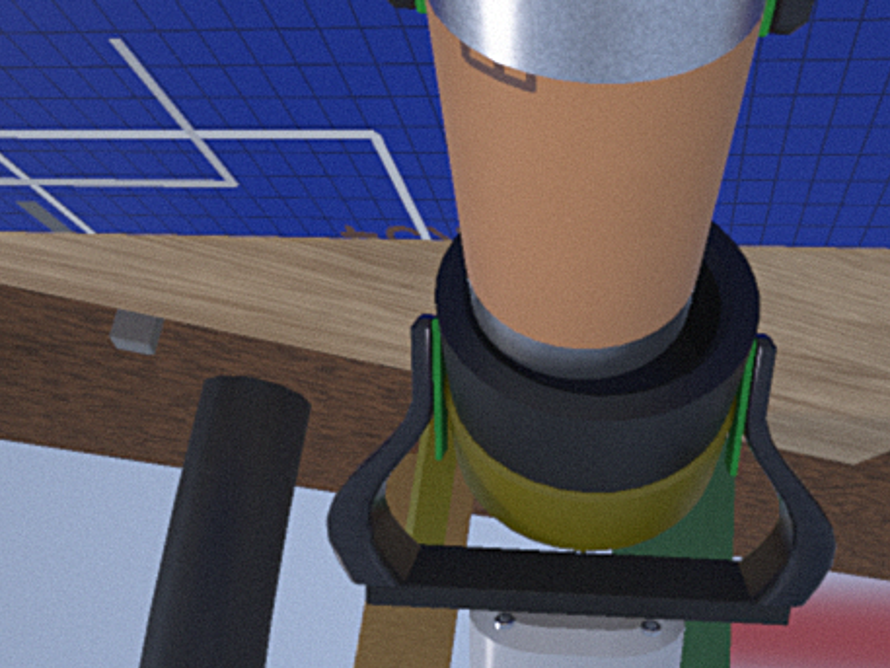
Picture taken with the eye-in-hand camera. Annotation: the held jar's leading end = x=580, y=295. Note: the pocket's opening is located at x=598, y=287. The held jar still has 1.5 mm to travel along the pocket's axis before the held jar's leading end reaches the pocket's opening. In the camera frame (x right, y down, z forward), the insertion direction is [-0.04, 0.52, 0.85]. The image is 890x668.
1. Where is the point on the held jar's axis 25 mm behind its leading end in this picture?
x=585, y=193
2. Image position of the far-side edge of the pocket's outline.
x=603, y=204
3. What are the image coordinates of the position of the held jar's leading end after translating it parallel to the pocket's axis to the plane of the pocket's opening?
x=580, y=300
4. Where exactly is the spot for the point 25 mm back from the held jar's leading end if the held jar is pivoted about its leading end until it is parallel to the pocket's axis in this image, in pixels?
x=586, y=186
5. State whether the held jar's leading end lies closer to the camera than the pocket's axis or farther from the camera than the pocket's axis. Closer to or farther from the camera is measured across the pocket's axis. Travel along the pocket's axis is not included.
Closer
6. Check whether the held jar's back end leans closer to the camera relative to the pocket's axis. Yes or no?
Yes
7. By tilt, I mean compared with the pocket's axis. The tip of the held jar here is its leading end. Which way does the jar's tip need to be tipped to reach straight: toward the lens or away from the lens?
Toward the lens, by 4°.
